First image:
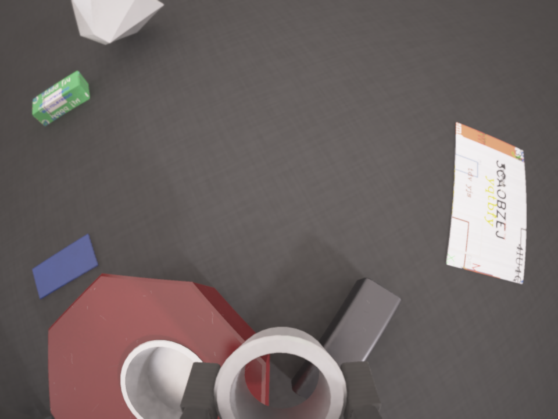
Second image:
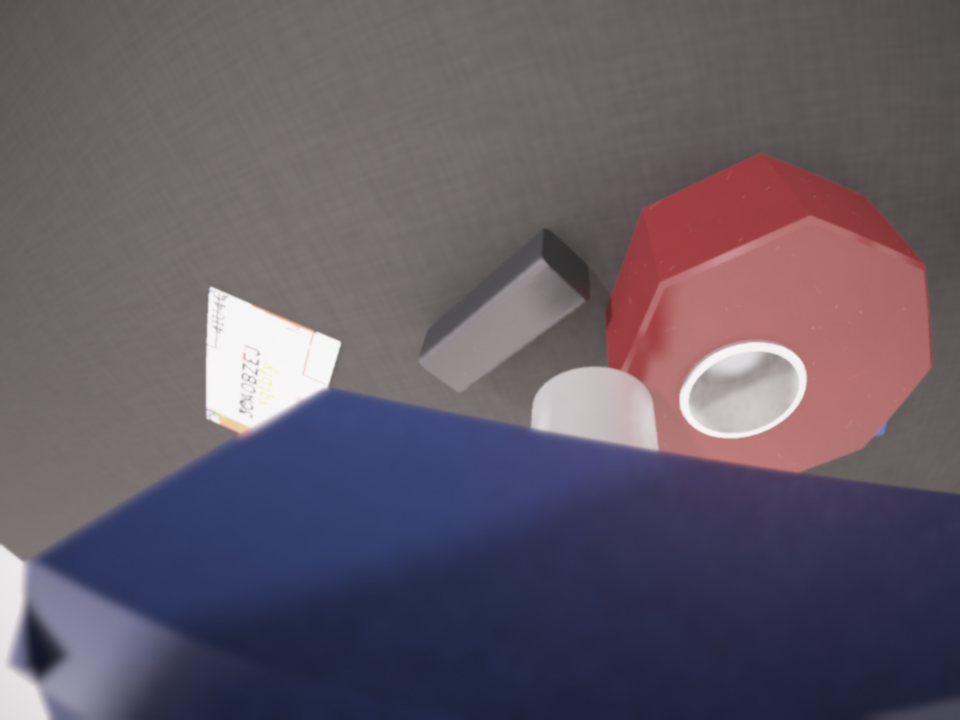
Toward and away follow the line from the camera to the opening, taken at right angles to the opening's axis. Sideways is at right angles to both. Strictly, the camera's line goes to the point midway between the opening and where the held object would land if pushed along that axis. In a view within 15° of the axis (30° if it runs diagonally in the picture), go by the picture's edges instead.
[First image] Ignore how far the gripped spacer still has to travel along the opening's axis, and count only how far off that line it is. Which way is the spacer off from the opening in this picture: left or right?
right
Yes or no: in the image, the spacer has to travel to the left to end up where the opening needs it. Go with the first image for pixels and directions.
Yes
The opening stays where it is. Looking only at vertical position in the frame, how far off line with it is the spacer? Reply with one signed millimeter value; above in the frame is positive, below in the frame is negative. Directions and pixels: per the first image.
+9.5 mm
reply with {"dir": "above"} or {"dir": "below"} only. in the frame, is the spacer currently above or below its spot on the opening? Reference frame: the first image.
{"dir": "above"}
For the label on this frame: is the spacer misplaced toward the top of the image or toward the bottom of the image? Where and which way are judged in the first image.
Top
